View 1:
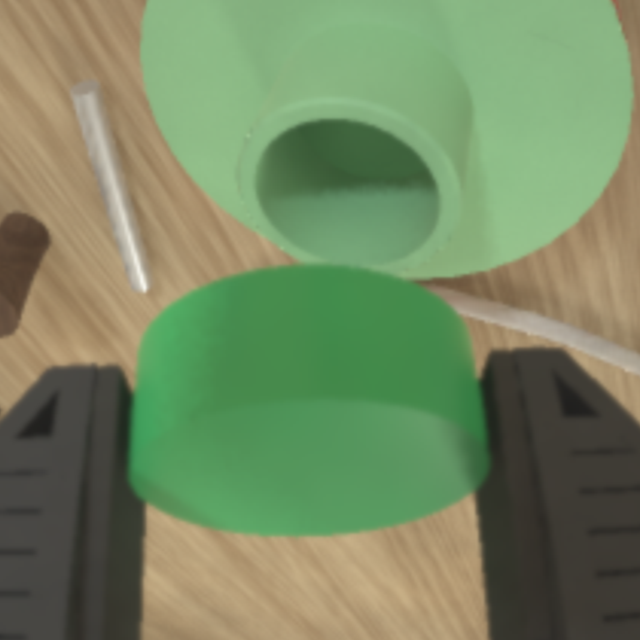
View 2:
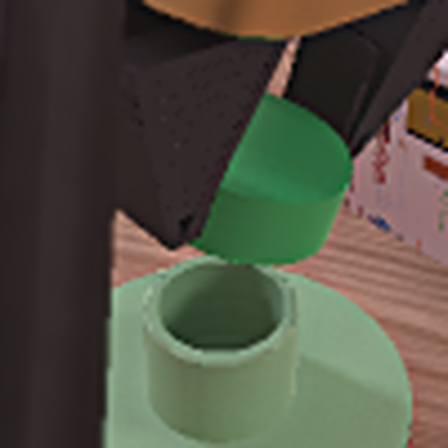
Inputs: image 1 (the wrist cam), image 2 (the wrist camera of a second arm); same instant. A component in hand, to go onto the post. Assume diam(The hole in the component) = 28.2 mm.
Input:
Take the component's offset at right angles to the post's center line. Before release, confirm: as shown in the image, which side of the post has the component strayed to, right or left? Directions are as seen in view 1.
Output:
Right
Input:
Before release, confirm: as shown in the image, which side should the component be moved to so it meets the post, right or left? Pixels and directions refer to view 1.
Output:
Left
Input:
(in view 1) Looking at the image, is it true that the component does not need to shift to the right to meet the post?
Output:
Yes
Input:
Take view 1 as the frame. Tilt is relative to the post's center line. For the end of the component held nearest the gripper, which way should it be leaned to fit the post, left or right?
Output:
left
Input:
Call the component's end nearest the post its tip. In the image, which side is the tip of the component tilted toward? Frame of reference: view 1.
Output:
Left
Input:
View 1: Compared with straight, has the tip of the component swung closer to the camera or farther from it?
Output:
closer
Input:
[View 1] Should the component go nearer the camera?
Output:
Yes
